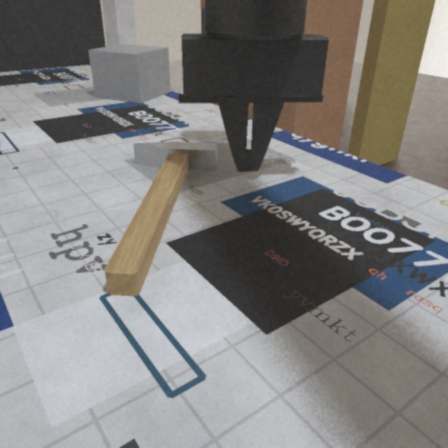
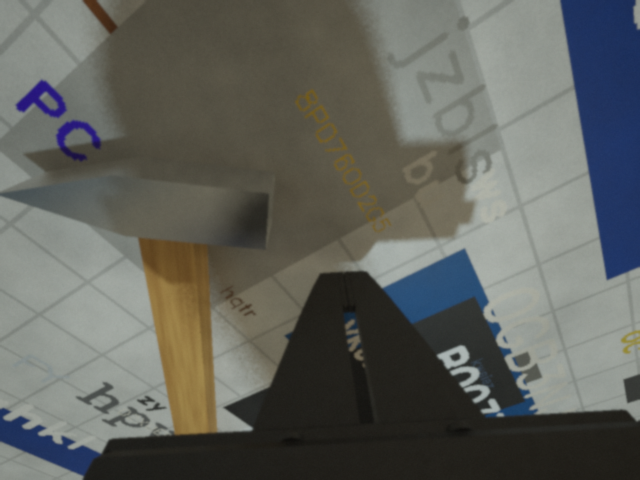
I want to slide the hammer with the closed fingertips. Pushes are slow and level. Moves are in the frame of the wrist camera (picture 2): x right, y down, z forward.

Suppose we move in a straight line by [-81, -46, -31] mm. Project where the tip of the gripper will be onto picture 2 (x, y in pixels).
[83, 134]

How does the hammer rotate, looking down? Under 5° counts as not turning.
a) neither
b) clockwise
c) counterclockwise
c
